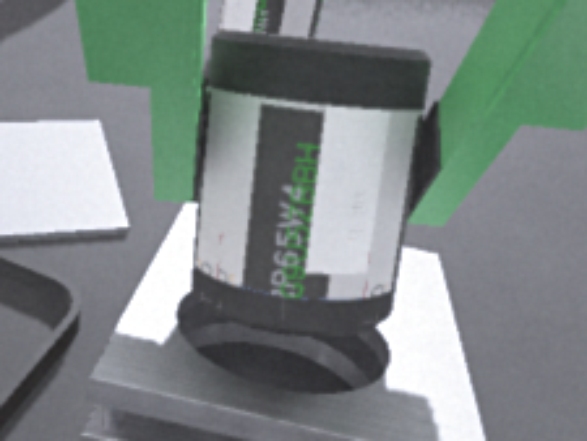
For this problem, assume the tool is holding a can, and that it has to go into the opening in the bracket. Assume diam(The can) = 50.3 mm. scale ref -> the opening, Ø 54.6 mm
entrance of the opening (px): (283, 328)
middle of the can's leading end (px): (290, 301)
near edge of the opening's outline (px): (269, 386)
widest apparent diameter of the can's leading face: 188 px
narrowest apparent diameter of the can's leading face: 59 px
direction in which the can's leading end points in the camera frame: [-0.10, 0.96, 0.26]
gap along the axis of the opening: 6.4 mm
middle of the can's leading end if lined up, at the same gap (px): (289, 306)
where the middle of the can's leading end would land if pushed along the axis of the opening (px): (284, 324)

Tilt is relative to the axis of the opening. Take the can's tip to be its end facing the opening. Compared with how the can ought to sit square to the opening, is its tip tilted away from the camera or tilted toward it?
Toward it

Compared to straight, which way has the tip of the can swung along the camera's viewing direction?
Toward the camera

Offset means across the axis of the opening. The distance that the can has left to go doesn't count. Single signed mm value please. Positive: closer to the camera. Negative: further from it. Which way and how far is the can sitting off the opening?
-2.6

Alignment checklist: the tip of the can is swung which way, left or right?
right

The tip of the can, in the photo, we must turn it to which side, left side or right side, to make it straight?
left
